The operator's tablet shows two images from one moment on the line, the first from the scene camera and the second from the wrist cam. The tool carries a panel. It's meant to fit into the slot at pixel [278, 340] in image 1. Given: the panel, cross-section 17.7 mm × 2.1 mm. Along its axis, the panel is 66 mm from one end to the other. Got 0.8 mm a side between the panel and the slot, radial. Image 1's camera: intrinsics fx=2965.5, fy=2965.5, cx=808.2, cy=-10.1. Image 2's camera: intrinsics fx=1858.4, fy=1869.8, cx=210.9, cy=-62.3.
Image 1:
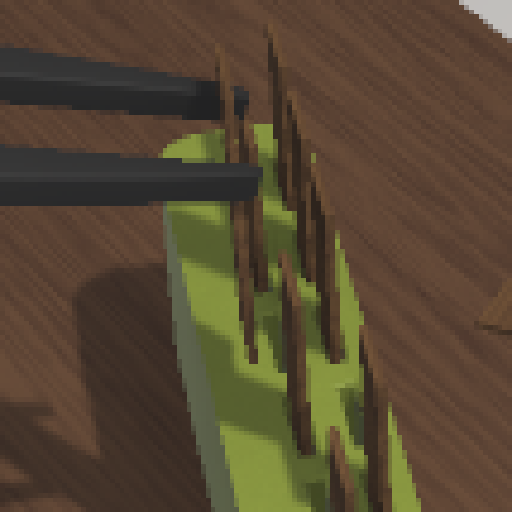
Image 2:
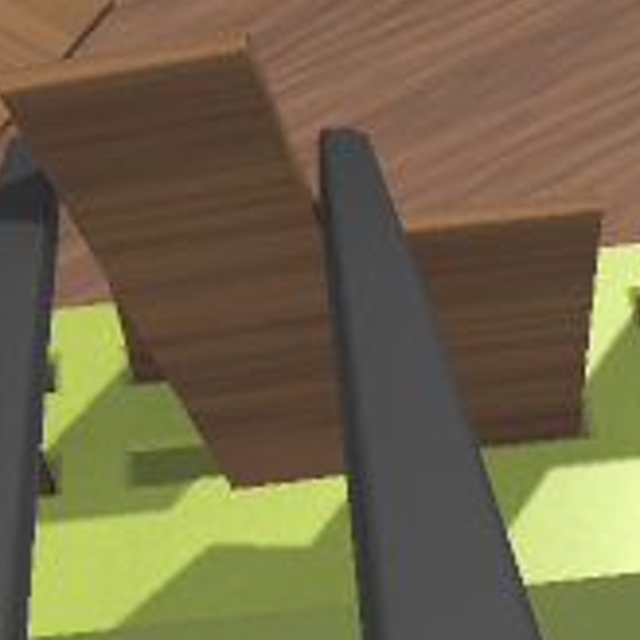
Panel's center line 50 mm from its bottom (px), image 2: [181, 182]

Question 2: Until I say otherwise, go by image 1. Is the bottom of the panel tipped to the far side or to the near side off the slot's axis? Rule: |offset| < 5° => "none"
Near side
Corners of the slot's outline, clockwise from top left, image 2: [129, 449], [317, 428], [321, 461], [130, 482]
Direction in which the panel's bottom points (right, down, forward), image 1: [0.00, 0.90, 0.43]
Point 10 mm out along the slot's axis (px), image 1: [275, 305]
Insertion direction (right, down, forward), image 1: [-0.04, 0.82, 0.56]
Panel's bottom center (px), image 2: [323, 468]
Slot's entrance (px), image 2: [224, 455]
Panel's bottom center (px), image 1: [249, 341]

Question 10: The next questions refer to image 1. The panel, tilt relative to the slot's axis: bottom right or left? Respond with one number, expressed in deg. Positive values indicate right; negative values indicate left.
0.7
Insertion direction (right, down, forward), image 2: [0.10, 0.66, 0.75]
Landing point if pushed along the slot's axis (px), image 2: [329, 512]

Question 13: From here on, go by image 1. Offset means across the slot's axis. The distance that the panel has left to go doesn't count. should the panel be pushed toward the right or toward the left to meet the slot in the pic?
toward the right

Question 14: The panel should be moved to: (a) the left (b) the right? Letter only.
b
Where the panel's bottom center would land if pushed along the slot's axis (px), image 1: [252, 376]

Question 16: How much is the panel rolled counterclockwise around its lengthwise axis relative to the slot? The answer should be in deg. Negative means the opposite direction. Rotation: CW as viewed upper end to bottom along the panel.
-3.0

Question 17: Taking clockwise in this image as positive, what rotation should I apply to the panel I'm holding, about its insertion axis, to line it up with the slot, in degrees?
-3.0°

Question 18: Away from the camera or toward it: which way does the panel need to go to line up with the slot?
away

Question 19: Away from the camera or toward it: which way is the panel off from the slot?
toward
